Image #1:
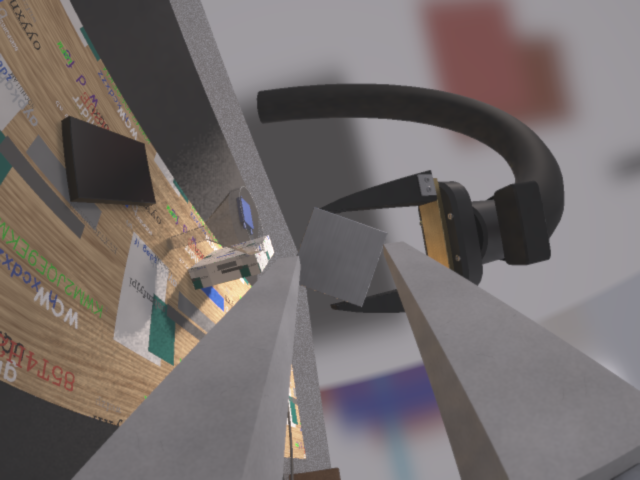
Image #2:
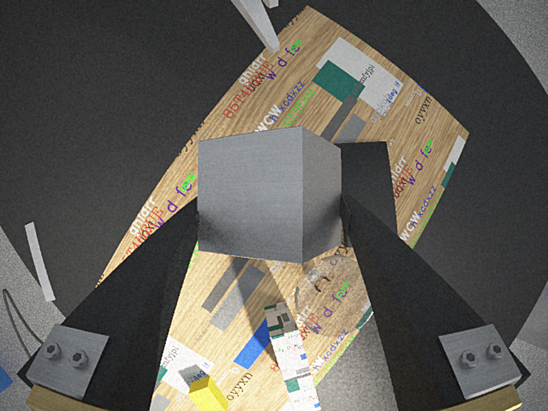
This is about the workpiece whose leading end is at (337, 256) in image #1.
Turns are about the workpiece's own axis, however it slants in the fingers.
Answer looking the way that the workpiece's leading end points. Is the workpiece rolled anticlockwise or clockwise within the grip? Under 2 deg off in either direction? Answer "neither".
Anticlockwise

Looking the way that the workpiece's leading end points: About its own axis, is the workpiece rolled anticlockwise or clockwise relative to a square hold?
Anticlockwise
